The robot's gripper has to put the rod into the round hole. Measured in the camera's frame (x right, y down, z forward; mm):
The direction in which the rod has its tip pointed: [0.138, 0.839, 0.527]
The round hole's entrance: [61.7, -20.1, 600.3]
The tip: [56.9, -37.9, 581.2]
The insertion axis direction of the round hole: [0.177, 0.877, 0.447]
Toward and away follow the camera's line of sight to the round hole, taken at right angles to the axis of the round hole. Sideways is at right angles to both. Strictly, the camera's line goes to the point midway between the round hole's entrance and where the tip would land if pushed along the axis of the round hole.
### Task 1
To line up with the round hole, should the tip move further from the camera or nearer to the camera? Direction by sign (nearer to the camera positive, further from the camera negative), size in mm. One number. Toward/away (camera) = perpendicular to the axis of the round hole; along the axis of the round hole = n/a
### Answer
-8.9
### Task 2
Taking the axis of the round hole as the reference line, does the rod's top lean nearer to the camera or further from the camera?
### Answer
nearer
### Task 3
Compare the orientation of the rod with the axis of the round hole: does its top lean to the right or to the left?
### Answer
right
